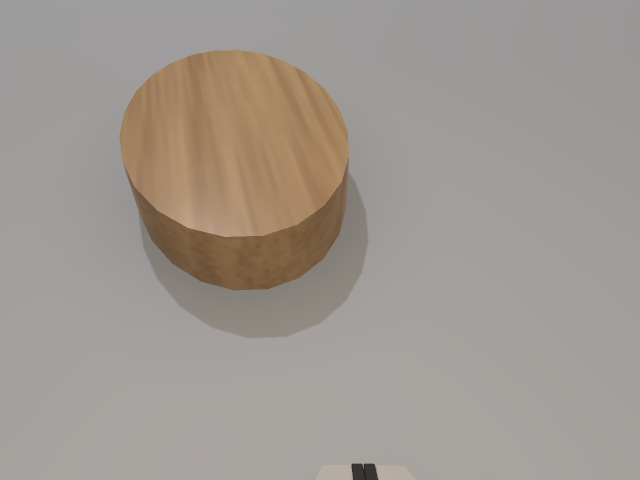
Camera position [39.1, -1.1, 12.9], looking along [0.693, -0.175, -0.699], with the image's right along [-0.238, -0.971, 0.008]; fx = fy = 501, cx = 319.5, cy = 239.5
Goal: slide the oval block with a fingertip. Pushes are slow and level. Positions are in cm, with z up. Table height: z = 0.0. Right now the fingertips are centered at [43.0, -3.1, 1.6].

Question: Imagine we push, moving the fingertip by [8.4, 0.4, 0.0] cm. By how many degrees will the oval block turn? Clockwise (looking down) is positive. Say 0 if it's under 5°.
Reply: 0

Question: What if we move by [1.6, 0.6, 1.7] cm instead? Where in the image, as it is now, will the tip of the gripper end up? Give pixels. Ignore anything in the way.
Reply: [317, 379]

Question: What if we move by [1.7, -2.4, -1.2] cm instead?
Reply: [426, 406]
